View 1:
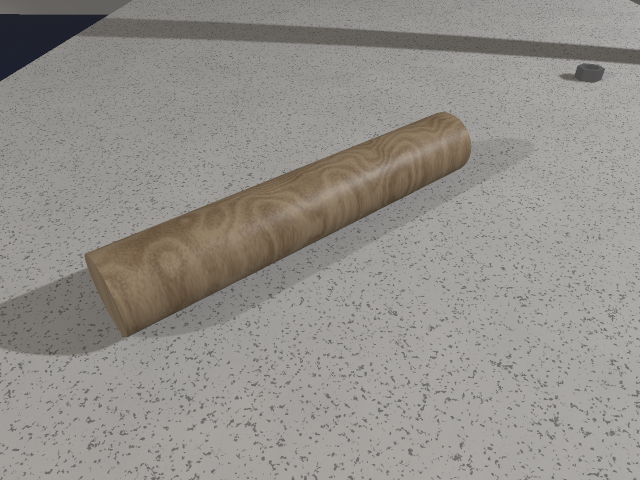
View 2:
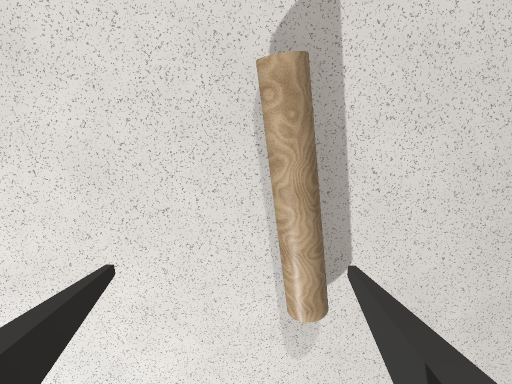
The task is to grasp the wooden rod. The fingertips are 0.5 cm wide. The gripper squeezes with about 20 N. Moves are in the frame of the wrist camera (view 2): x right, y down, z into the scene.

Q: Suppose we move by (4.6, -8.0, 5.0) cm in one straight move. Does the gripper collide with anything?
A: No
